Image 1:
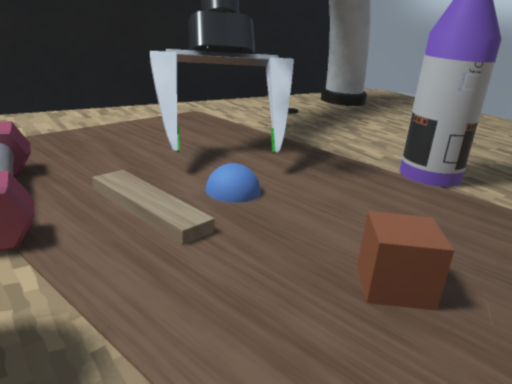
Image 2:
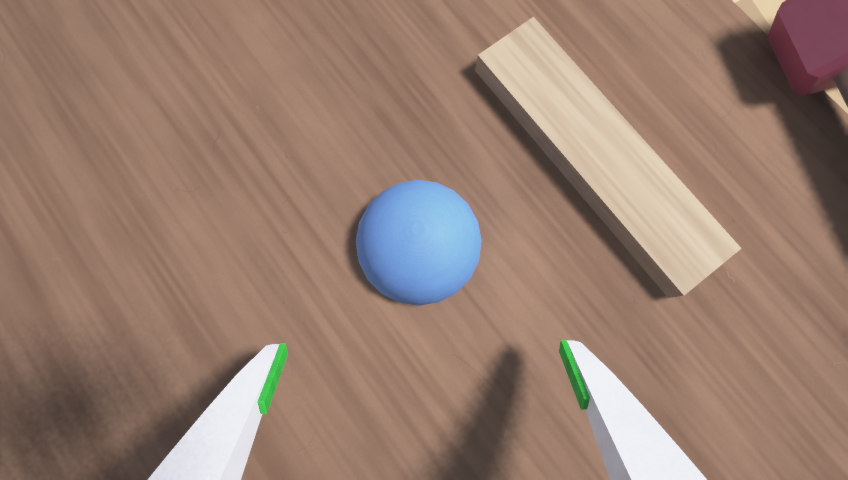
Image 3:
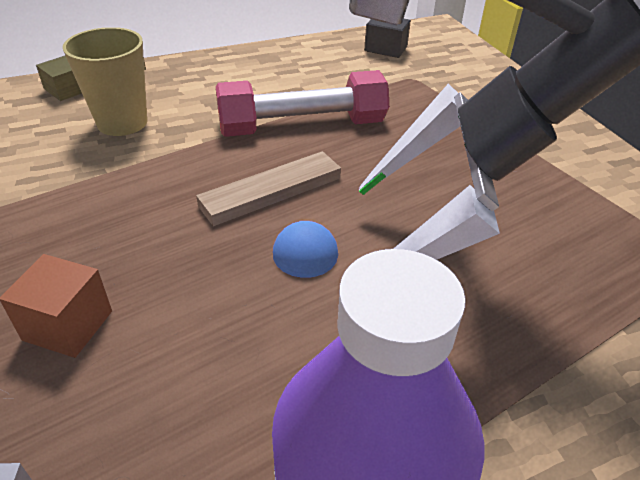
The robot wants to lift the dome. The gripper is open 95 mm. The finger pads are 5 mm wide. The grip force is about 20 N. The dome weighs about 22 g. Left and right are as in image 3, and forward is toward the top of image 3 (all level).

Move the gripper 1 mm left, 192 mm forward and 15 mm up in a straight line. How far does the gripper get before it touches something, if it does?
About 137 mm
